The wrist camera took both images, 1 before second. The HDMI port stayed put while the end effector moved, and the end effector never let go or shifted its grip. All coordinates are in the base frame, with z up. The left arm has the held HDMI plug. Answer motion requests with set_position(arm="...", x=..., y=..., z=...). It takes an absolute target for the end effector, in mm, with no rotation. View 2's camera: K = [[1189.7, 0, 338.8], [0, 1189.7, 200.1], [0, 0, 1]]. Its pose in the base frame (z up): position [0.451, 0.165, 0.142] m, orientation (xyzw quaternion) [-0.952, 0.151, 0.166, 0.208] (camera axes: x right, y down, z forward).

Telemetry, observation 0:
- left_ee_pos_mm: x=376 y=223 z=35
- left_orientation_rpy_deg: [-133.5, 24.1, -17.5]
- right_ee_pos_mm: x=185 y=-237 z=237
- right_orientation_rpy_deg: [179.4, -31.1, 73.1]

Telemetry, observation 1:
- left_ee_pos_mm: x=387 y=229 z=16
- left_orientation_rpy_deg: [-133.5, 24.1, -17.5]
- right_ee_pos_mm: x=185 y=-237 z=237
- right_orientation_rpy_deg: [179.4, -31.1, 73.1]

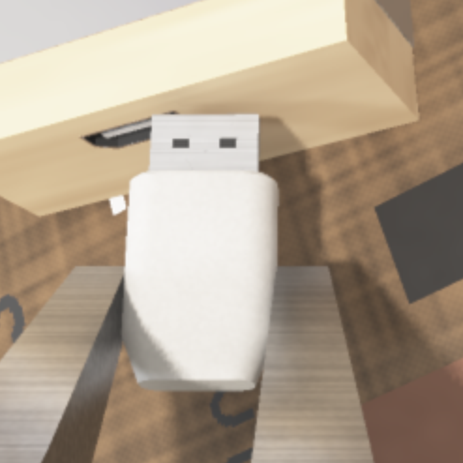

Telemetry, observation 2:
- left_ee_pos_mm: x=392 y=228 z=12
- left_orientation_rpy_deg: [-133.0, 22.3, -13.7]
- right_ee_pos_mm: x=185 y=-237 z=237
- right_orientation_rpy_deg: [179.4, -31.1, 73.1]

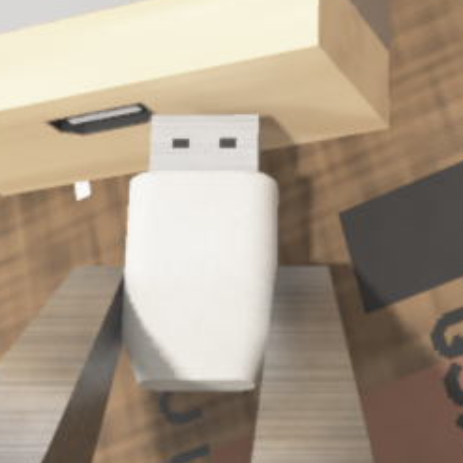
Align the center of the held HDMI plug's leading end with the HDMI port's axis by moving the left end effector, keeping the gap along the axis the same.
set_position(arm="left", x=377, y=232, z=14)

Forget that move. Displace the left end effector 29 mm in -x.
set_position(arm="left", x=363, y=228, z=12)
